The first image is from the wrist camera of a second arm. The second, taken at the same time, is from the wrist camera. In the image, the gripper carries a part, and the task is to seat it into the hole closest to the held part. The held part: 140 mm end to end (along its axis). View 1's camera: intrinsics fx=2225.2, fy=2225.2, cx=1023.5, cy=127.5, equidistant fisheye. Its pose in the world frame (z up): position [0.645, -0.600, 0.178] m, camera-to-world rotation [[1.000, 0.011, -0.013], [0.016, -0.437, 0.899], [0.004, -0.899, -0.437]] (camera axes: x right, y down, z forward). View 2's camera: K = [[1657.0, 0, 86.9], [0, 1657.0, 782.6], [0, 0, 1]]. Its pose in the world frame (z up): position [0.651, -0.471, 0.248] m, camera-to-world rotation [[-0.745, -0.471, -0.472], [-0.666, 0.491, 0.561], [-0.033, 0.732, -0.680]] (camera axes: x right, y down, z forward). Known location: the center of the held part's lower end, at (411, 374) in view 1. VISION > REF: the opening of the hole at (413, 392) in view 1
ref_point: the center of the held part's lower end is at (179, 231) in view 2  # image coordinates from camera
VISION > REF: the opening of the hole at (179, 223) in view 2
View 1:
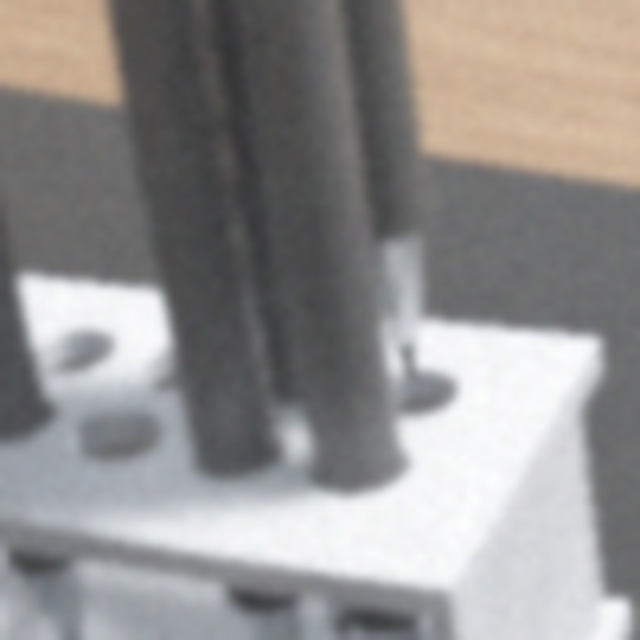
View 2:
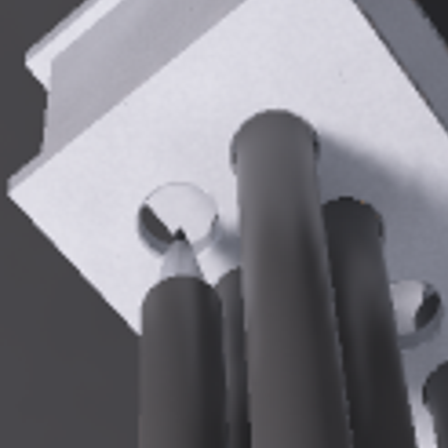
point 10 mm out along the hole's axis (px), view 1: (401, 317)
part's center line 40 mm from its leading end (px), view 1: (364, 52)
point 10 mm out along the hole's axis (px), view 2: (180, 262)
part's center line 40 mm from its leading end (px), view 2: (183, 406)
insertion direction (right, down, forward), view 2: [0.03, -0.73, 0.68]
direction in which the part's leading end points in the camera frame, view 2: [0.03, -0.73, 0.68]
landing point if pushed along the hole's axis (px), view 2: (179, 221)
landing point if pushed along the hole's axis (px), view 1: (414, 393)
